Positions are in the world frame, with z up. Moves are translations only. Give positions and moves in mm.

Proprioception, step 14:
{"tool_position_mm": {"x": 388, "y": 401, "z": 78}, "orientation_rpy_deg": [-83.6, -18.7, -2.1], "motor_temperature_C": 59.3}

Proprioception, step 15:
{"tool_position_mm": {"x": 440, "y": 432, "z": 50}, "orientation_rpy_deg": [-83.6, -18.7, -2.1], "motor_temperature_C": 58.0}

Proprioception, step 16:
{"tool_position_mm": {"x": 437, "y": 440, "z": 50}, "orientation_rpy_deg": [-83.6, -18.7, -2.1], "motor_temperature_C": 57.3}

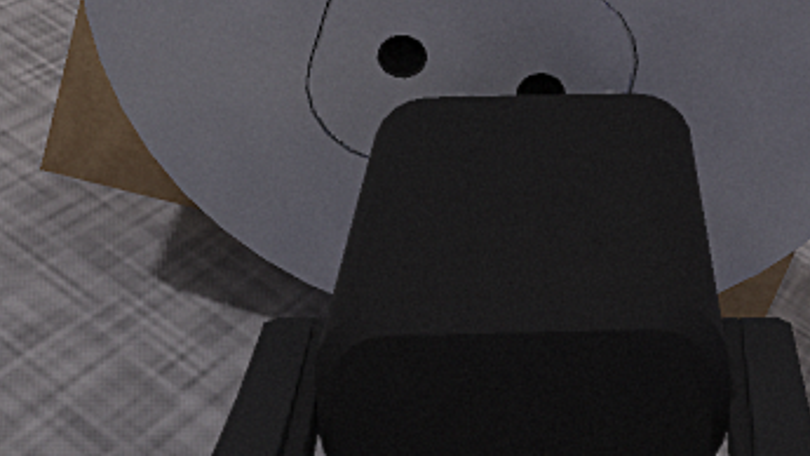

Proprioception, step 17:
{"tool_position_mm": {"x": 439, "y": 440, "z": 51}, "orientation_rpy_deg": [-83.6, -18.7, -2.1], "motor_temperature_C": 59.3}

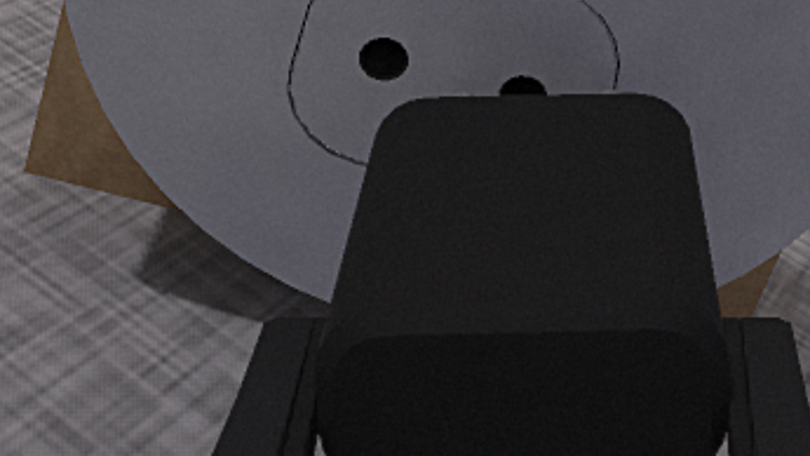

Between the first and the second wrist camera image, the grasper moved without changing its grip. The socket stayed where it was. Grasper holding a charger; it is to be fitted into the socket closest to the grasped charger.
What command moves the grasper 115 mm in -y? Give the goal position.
{"x": 439, "y": 325, "z": 51}
